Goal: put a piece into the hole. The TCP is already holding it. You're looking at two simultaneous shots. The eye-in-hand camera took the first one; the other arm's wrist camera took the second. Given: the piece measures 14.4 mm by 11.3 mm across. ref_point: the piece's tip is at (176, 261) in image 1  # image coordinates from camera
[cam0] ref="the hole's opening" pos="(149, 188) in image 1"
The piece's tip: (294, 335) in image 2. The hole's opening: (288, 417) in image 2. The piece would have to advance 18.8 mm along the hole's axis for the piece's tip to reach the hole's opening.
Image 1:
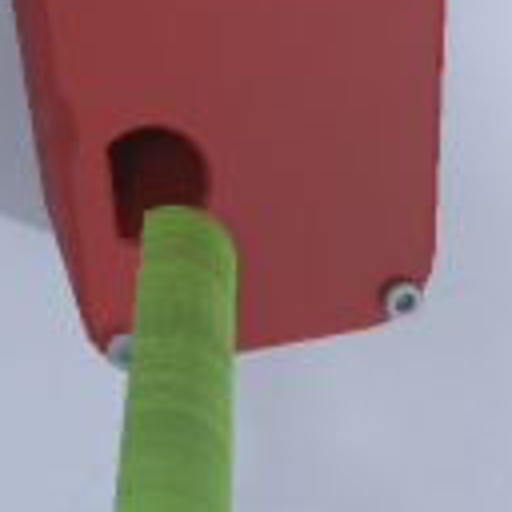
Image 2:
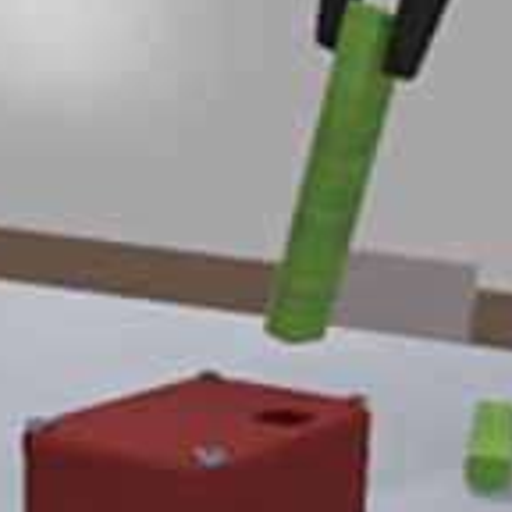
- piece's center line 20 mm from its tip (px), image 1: (170, 350)
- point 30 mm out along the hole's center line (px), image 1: (199, 303)
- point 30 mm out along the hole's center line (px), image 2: (294, 286)
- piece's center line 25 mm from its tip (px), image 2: (323, 230)
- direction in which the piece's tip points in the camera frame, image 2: [-0.31, 0.88, 0.37]
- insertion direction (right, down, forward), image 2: [-0.09, 0.95, 0.30]
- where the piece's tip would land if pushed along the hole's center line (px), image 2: (291, 417)
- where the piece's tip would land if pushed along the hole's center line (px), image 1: (147, 192)
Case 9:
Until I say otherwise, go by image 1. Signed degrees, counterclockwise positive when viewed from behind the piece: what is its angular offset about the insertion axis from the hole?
-8
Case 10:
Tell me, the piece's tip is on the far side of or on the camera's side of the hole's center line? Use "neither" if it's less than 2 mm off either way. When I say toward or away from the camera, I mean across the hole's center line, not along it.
neither
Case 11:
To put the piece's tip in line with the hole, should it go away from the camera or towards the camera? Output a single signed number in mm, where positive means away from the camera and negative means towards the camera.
-0.3
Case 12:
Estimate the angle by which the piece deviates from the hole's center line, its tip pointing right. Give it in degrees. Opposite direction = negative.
13
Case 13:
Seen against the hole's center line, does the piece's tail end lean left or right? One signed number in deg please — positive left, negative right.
13
